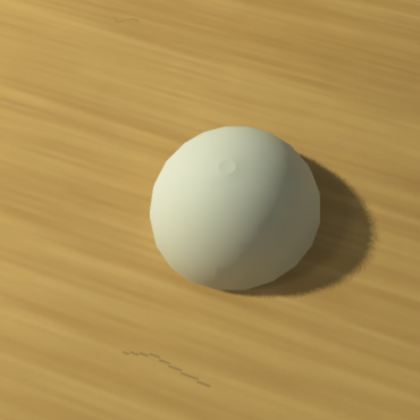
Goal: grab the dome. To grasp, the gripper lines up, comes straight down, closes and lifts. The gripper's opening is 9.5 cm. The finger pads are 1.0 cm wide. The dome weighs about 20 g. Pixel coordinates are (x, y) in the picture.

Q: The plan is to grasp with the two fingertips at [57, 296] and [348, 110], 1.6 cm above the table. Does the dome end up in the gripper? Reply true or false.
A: false
